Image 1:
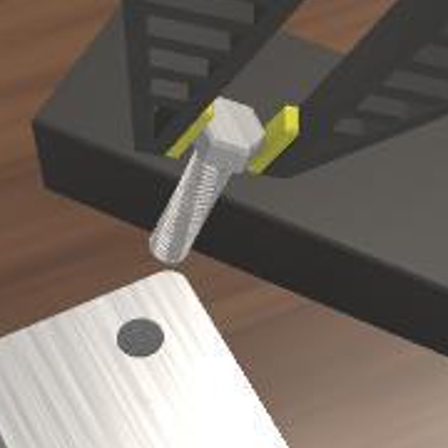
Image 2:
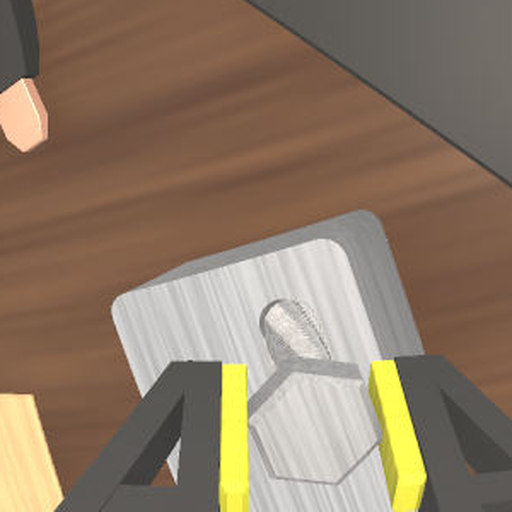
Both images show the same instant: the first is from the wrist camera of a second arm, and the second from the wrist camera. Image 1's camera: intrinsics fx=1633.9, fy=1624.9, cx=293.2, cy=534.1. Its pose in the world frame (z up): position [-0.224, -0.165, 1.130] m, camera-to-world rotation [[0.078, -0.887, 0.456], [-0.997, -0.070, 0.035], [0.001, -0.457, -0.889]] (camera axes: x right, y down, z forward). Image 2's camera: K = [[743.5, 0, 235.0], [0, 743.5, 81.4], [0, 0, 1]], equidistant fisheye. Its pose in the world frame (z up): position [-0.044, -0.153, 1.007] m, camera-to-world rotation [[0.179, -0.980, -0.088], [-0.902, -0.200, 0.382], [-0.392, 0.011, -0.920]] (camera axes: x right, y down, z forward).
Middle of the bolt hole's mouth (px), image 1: [140, 337]
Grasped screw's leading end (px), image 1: [166, 249]
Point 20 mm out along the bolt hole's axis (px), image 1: [128, 260]
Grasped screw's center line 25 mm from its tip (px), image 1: [226, 137]
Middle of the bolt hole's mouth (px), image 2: [285, 325]
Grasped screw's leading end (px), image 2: [290, 323]
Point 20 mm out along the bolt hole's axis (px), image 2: [223, 381]
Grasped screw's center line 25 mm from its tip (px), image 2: [313, 418]
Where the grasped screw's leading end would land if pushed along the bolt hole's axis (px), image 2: [327, 289]
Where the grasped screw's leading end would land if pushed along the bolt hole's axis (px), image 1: [173, 304]
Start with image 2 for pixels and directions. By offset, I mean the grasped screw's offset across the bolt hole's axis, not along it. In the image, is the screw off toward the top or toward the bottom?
Top
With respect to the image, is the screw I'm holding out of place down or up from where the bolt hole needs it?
up
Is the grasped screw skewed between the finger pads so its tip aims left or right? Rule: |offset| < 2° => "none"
none
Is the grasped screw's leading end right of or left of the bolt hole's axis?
Right
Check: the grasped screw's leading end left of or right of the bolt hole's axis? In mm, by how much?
Right, 5.6 mm
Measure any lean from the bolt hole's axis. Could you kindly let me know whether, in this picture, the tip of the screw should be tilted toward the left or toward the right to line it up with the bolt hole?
The tip should be tilted toward the right.
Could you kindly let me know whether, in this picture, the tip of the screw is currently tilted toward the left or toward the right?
The tip is tilted toward the left.
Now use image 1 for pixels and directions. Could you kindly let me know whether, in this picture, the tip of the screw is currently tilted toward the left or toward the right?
The tip is tilted toward the left.
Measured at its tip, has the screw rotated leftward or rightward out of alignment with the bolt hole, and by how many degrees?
Leftward, 23°
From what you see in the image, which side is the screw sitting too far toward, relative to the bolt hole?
The right
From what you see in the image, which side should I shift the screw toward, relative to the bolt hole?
The left
